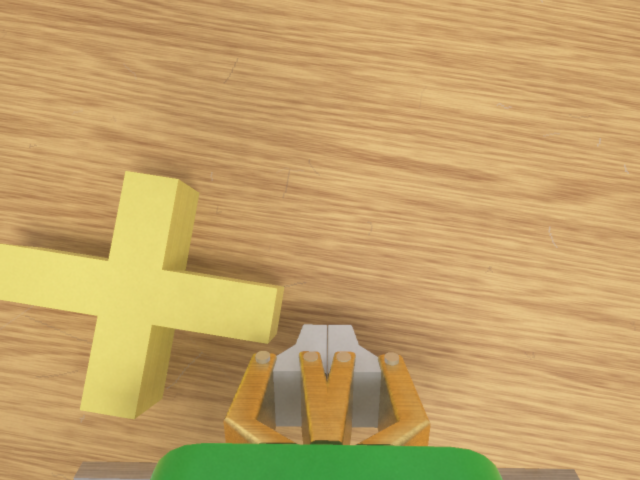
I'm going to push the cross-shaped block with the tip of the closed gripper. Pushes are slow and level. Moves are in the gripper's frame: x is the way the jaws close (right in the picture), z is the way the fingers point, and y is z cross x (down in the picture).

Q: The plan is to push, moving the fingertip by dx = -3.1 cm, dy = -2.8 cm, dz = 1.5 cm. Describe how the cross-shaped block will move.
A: It slides, and turns counterclockwise by about 20° (seen from above).
